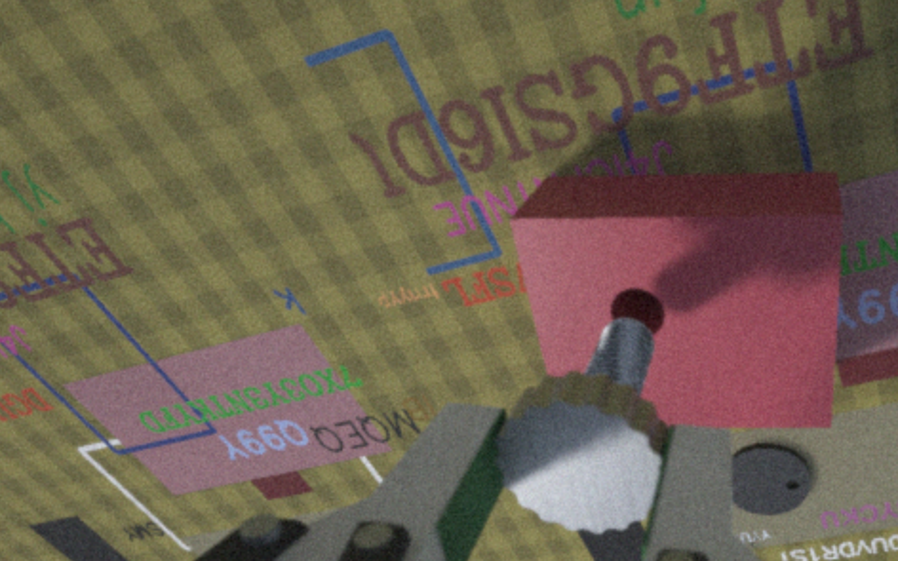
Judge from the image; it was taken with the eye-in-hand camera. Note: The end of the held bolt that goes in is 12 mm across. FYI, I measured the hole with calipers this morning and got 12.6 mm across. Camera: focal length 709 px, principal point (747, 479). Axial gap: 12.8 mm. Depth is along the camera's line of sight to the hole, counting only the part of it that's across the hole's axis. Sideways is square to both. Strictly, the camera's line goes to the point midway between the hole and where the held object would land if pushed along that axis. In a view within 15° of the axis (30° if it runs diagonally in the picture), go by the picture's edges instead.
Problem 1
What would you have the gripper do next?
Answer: It's lined up and straight, so slide it straight in.
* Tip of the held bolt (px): (628, 341)
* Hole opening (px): (637, 313)
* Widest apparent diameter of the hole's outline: 56 px
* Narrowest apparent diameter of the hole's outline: 48 px
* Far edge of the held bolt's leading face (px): (620, 362)
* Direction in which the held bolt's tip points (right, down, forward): [0.06, -0.64, 0.76]
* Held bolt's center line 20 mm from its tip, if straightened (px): (609, 391)
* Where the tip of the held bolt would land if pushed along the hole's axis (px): (638, 314)
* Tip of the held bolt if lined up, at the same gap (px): (627, 340)
